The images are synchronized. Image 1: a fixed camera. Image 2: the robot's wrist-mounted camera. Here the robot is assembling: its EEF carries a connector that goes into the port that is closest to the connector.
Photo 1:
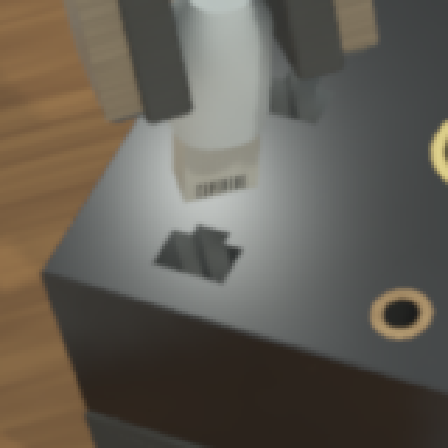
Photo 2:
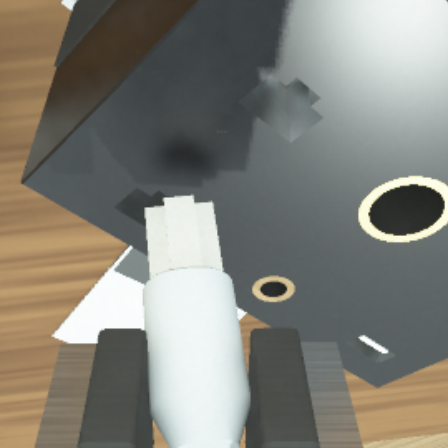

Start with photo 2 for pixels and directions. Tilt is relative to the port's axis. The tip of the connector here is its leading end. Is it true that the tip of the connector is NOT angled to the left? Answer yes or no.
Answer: no
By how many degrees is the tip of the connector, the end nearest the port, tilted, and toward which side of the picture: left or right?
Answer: 9.0° to the left
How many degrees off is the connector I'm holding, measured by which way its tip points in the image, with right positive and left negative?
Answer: -9.0°
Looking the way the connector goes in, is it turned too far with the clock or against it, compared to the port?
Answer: Against it
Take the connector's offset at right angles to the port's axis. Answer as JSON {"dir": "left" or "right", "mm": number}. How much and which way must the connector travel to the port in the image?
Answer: {"dir": "left", "mm": 5.2}
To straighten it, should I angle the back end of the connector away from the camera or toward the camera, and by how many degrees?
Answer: Toward the camera, 4.8 degrees
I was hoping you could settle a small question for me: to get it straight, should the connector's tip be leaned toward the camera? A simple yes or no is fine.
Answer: No
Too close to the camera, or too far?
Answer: Too close.
